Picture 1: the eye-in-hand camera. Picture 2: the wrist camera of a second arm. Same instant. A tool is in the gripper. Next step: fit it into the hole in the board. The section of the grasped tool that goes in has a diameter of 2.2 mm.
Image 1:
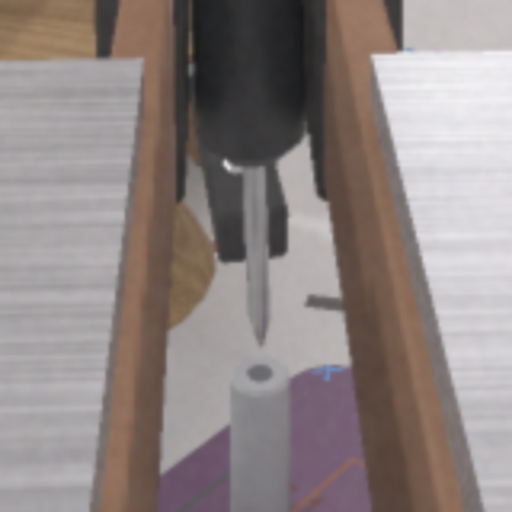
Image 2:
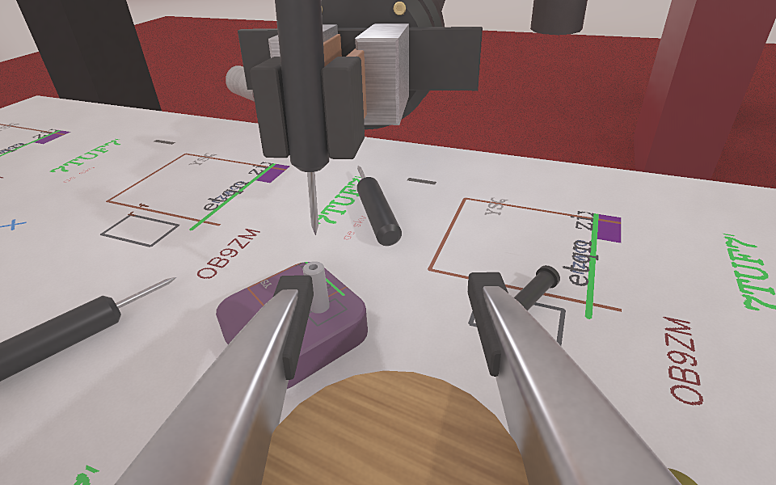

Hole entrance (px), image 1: (260, 373)
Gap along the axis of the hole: 7.4 mm
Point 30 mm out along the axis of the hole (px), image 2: (298, 179)
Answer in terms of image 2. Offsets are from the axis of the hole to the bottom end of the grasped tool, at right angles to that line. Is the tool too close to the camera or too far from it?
Too far
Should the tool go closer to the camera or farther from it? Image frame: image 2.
Closer
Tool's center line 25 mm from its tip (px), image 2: (309, 157)
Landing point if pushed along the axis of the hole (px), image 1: (261, 416)
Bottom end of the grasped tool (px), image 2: (315, 234)
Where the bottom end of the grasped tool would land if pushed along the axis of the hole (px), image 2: (318, 253)
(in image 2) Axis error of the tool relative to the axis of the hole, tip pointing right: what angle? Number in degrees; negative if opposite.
-4
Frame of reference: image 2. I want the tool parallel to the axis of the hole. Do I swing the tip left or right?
Right
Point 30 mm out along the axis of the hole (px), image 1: (259, 101)
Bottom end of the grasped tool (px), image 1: (261, 346)
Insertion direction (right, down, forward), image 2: [0.04, 0.81, 0.58]
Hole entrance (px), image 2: (313, 267)
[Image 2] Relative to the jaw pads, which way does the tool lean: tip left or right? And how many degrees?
2° left
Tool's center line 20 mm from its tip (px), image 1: (253, 165)
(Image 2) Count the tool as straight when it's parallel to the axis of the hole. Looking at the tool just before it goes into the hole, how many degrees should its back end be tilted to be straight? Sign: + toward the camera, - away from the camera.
+4°
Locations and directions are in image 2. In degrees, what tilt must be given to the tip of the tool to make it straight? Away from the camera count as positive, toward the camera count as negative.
+4°
